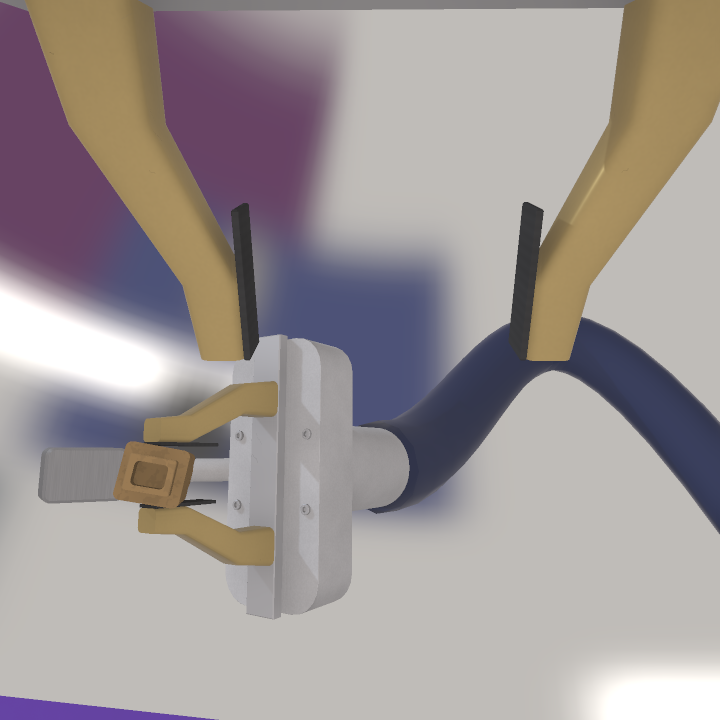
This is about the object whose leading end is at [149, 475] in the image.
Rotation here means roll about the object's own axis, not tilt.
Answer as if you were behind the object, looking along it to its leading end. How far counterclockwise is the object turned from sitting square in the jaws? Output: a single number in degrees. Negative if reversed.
11
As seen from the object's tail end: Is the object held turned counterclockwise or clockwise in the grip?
counterclockwise
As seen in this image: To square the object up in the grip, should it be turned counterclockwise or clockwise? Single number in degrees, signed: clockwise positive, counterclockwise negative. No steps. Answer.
-11
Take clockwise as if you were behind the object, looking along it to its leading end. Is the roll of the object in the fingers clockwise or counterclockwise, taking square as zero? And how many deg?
11° counterclockwise
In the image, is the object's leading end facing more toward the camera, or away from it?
toward
